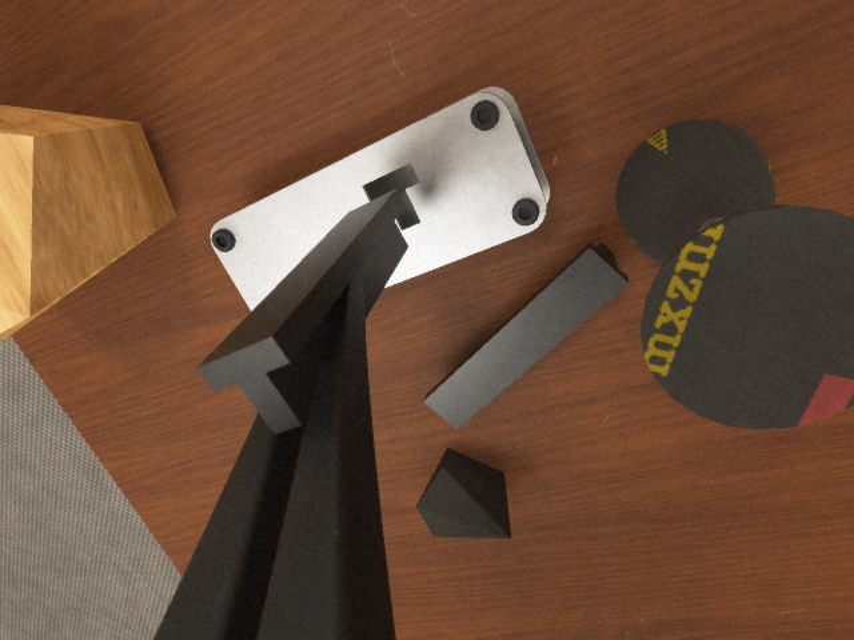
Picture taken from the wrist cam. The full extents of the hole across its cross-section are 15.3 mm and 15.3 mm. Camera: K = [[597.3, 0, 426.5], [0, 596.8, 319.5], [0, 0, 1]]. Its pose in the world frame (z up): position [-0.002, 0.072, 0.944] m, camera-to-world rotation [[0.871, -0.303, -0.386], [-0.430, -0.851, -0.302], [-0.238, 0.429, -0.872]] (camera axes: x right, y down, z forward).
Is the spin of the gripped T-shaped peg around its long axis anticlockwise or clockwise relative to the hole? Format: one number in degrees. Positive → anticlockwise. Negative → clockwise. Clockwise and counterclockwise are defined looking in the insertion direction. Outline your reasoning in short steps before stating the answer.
Across its tip, its midline runs from (372, 200) to (400, 250)
Matched to the hole, that would run from (372, 200) to (399, 251)
So it's rolled about 1° anticlockwise
So: 1

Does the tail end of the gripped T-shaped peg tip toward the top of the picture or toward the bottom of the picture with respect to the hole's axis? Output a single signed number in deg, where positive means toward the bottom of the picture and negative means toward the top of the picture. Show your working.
Tip at (386, 226)
50 mm back along its center line: (313, 322)
If it were straight, that would be at (300, 310)
The difference has a component of 11.2 px toward the bottom of the picture
At about 5.2 px/mm, that's 11.2 / 5.2 = 2.2 mm
Its tail end leans asin(2.2 / 50) = 3° that way, so its tip points toward the top of the picture
So: 3

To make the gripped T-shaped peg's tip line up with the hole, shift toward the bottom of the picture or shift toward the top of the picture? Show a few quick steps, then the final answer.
Tip at (386, 226), hole at (398, 201)
Gap along the axis ≈ 14.6 mm
Pushed straight in, it lands at (402, 210)
Its miss has a component of 8.8 px toward the bottom of the picture
Scale that way ≈ 3.68 px/mm
Offset = 8.8 / 3.68 = 2.4 mm
So: up

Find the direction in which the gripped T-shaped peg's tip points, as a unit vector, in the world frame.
[-0.02, 0.06, -1.00]

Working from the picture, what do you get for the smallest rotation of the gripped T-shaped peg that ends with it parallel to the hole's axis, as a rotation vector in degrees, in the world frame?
[-3, -1, 0]

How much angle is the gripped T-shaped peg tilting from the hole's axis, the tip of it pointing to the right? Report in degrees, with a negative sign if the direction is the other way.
-3

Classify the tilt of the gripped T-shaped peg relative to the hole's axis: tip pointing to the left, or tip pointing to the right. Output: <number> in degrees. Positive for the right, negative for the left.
-3
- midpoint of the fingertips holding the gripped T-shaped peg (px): (337, 290)
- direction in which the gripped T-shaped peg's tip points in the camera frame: [0.19, -0.47, 0.86]
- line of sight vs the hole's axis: 22 degrees
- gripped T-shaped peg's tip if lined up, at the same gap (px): (382, 216)
